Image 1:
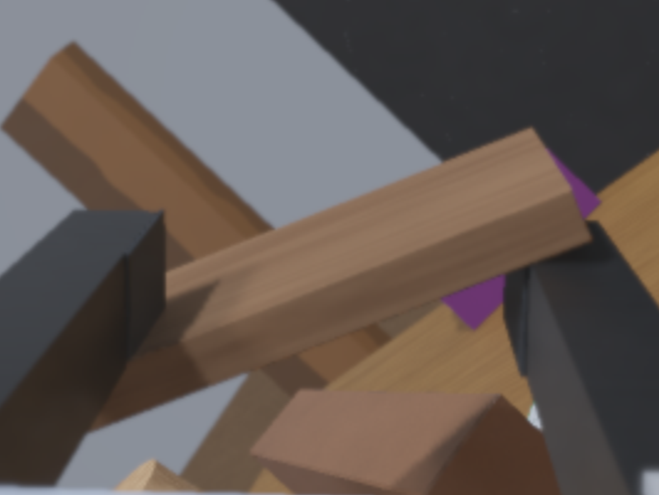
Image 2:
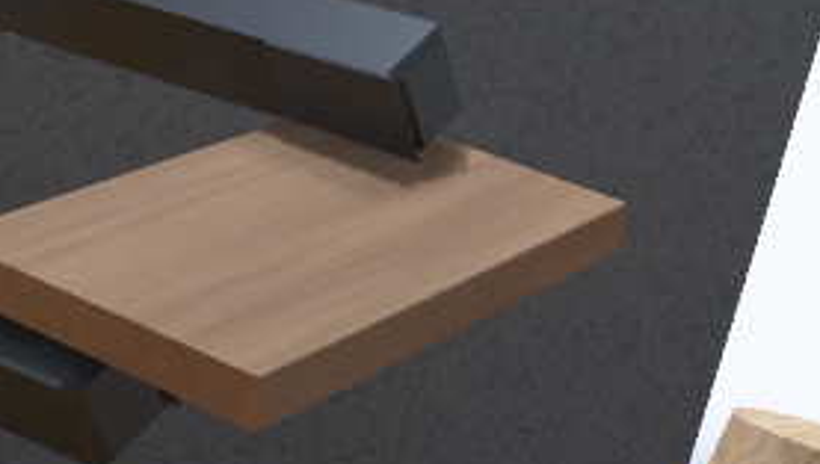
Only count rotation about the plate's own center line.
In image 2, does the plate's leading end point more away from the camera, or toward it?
toward
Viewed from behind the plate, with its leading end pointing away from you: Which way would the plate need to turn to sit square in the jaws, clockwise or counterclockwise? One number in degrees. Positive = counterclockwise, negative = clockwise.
-23.4
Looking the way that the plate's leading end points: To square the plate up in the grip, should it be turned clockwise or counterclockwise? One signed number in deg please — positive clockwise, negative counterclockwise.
23.4
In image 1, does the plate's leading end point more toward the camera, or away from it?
away
